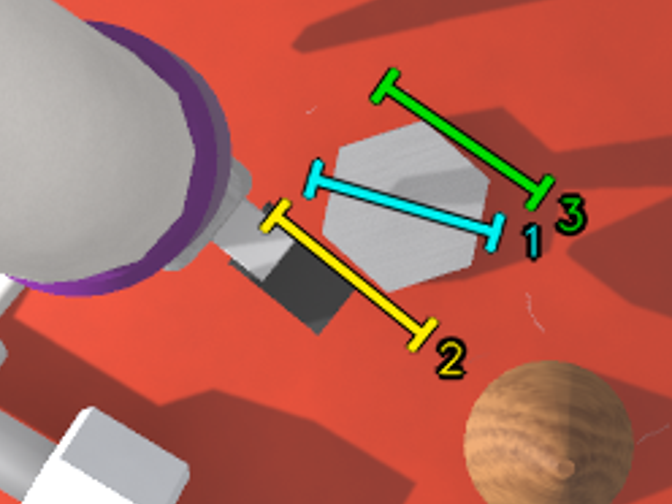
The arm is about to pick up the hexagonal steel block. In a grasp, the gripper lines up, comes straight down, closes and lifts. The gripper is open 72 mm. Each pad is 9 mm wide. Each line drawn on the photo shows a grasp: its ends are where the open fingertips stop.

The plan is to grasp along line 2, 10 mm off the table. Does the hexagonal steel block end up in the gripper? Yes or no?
No
